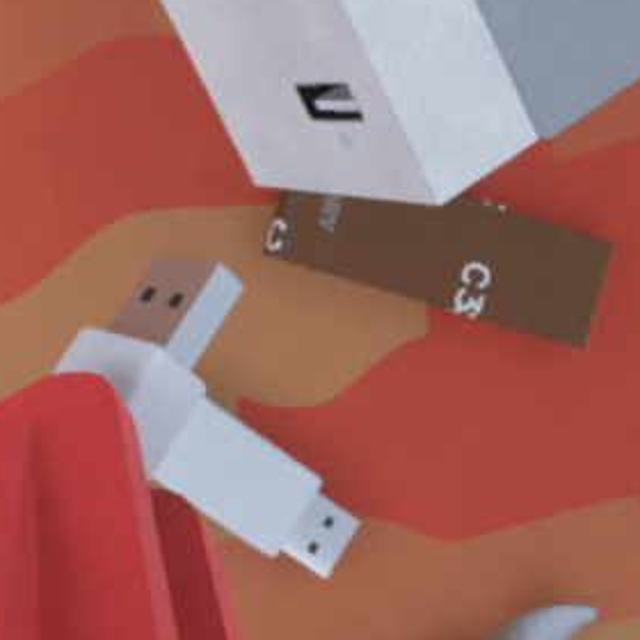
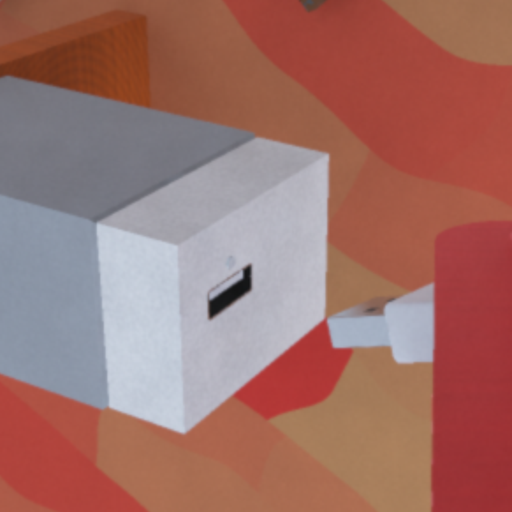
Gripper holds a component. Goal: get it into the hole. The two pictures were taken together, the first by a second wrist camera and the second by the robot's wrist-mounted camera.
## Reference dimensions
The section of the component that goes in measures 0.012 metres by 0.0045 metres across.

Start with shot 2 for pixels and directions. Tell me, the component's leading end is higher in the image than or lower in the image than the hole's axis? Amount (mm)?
0.8 mm higher
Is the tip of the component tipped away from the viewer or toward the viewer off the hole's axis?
away
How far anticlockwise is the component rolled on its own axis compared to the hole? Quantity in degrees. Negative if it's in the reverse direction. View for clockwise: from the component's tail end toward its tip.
-8
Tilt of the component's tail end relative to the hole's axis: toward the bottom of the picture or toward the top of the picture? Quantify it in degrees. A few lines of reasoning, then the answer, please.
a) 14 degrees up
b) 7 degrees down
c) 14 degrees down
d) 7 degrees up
Tip at [354, 321]
10 mm back along its center line: [409, 319]
If it were straight, that would be at [416, 339]
The difference has a component of 17.7 px toward the top of the picture
At about 7.09 px/mm, that's 17.7 / 7.09 = 2.5 mm
Its tail end leans asin(2.5 / 10) = 14° that way, so its tip points toward the bottom of the picture
Answer: a
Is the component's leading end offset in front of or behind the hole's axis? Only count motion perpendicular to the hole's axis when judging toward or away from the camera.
in front
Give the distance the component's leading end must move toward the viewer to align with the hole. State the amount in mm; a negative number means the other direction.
-10.0
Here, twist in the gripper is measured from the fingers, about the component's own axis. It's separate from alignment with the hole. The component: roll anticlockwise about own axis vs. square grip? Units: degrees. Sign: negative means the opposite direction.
1
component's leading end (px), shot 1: [201, 268]
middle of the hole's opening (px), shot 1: [328, 102]
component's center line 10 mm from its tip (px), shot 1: [154, 340]
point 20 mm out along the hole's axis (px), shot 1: [196, 187]
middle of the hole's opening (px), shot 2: [230, 291]
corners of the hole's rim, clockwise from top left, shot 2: [208, 293], [251, 263], [251, 289], [208, 320]
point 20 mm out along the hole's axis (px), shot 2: [338, 322]
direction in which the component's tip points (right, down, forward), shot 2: [-0.79, 0.05, 0.61]
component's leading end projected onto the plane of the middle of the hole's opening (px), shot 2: [200, 277]
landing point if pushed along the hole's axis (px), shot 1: [385, 147]
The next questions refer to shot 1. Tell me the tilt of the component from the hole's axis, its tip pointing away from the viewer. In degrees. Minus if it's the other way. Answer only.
0
